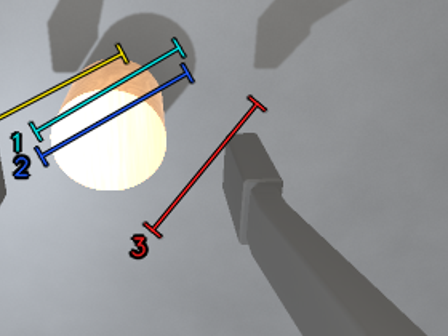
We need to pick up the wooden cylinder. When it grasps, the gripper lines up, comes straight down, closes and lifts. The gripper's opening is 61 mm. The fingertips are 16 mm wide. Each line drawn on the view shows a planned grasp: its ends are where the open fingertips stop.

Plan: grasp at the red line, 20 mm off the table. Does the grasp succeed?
No.
